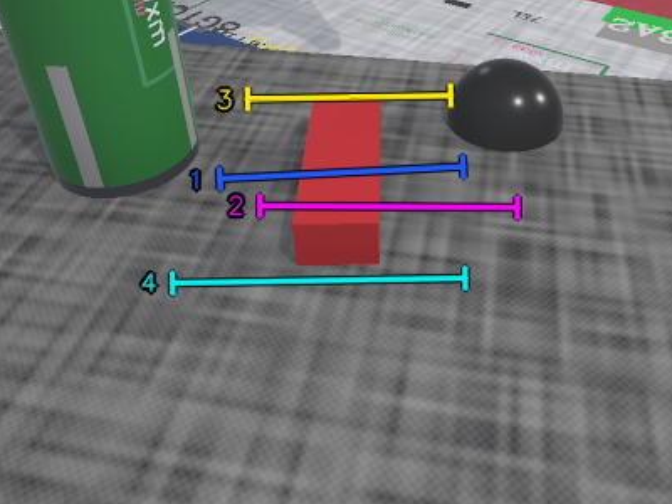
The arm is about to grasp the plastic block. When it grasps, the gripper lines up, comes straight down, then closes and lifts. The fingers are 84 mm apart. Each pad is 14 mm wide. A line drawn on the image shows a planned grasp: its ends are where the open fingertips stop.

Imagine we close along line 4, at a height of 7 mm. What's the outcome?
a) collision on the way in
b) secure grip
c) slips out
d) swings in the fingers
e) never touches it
e
